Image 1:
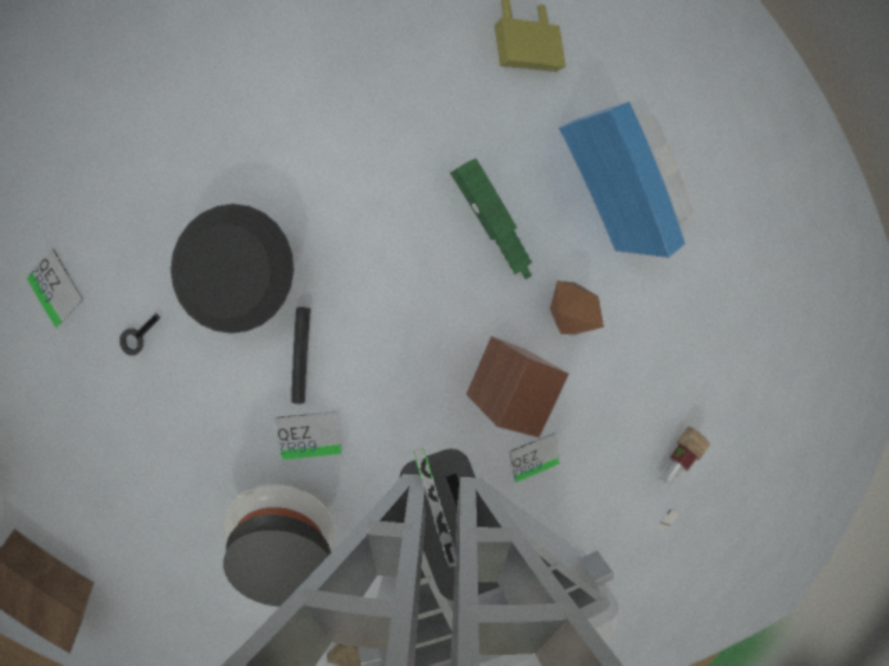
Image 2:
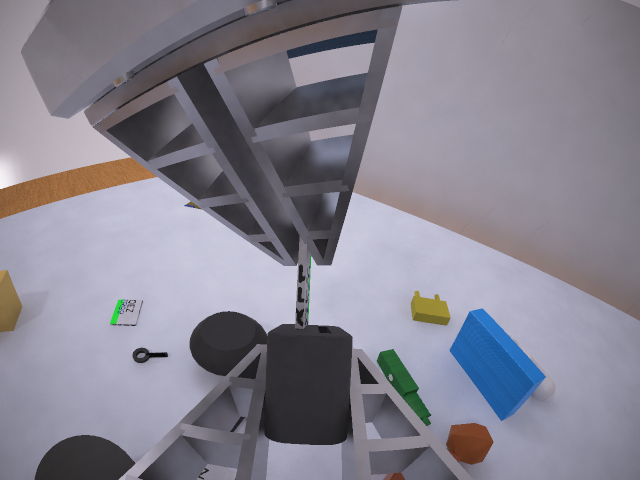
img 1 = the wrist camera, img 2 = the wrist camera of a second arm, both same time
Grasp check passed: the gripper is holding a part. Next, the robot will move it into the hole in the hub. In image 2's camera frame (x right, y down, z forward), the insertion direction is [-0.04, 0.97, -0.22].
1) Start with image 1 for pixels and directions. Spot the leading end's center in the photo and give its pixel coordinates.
(437, 506)

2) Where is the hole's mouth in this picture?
(466, 518)

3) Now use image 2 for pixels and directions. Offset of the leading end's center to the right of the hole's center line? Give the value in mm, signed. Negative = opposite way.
-6.2

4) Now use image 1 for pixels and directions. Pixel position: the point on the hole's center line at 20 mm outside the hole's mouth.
(472, 521)

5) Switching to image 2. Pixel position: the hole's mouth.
(323, 329)

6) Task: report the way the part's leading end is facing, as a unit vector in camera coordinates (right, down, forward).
[-0.04, 0.97, -0.22]

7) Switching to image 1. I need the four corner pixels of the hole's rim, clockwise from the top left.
(445, 476), (456, 472), (488, 558), (477, 562)

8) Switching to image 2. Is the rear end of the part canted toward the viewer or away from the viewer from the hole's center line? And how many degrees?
0°

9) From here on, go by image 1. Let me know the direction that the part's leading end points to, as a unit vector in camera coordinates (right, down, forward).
[-0.01, 0.39, 0.92]

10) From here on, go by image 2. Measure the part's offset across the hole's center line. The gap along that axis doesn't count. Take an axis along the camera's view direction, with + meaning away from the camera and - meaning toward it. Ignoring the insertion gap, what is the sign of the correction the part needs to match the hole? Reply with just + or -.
-

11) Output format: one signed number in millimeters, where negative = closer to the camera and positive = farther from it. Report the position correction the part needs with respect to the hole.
-5.4

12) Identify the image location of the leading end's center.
(302, 326)

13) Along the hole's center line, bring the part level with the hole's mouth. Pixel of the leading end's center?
(302, 327)

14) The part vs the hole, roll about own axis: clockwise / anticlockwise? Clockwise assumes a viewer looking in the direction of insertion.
Clockwise

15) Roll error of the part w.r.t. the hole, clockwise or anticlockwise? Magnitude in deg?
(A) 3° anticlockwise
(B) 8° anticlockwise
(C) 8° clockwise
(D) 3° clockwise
D

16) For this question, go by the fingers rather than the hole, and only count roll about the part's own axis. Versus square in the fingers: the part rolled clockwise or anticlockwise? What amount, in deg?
Anticlockwise, 20°

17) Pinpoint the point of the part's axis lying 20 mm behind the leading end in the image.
(305, 261)

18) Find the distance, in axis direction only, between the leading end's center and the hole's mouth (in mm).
0.1 mm

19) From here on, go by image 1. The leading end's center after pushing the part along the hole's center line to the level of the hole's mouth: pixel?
(437, 506)
